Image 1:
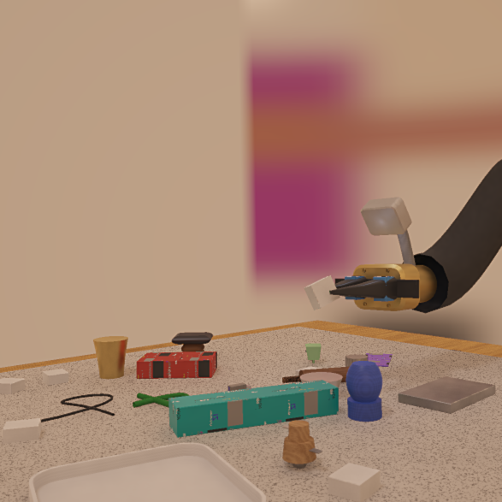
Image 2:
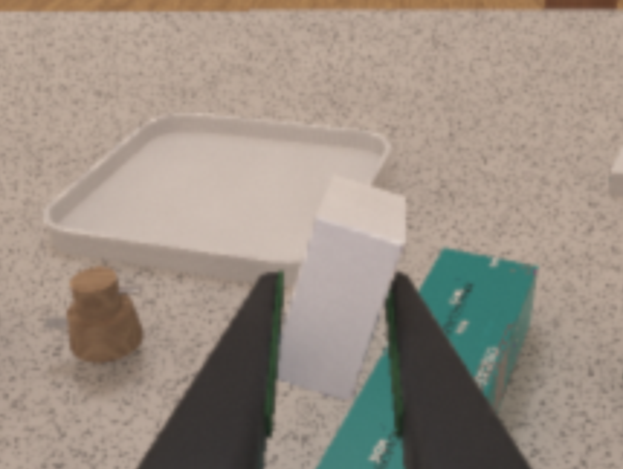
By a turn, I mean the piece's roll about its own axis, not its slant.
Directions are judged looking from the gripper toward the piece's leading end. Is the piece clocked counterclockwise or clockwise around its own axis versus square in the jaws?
Clockwise
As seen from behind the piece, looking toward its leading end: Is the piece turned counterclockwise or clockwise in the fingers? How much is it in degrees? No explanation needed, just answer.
17° clockwise
